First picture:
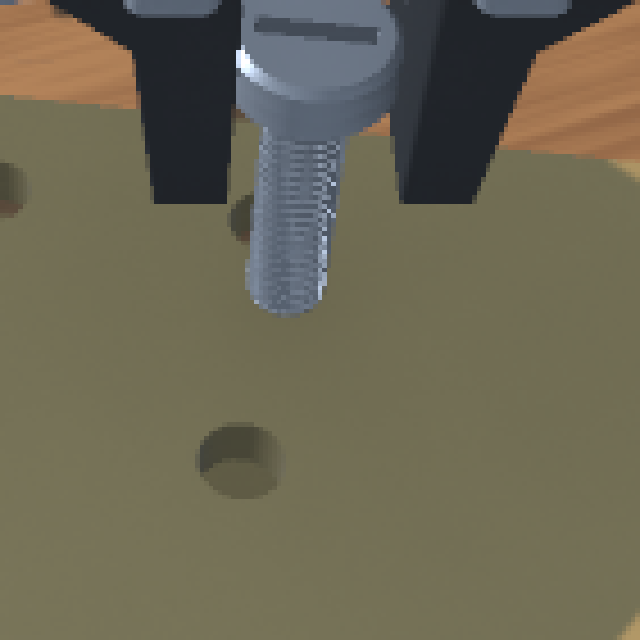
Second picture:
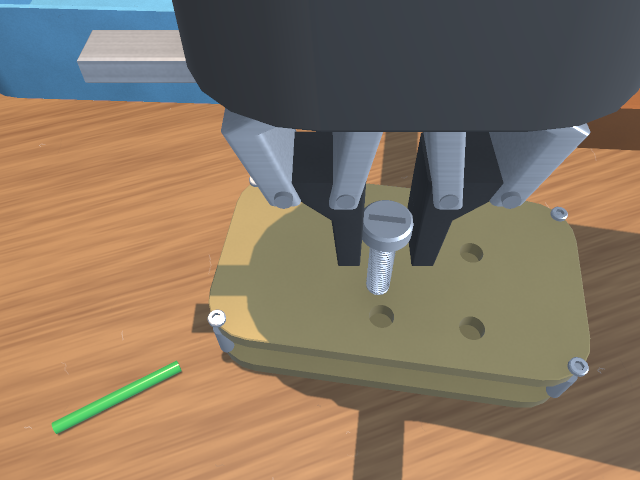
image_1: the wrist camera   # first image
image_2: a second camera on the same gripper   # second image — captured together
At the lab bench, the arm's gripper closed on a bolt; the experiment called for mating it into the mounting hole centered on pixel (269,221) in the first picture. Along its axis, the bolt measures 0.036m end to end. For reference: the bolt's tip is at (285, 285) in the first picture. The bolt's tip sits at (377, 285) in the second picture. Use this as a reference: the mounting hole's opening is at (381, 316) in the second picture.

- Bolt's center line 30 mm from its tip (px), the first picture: (310, 80)
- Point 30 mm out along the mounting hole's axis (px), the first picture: (288, 13)
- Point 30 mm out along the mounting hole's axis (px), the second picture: (390, 268)
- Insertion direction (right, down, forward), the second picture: [0.00, 0.57, 0.82]
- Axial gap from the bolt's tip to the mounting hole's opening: 2.4 mm
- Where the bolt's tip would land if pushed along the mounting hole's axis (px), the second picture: (377, 288)
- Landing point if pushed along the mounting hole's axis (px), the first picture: (284, 300)

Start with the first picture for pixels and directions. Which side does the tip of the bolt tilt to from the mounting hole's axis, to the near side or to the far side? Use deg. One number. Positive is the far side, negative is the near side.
+1

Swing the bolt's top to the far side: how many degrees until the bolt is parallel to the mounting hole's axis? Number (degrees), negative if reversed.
+1

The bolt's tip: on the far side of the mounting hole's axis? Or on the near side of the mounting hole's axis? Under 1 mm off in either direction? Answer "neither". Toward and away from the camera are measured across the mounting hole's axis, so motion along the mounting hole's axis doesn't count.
Near side

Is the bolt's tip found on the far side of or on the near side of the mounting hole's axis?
Near side

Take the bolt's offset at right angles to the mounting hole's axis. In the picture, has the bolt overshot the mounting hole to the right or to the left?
It has overshot to the right.

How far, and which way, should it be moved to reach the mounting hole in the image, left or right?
2.3 mm left

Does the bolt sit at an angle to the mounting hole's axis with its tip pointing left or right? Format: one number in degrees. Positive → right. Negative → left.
0
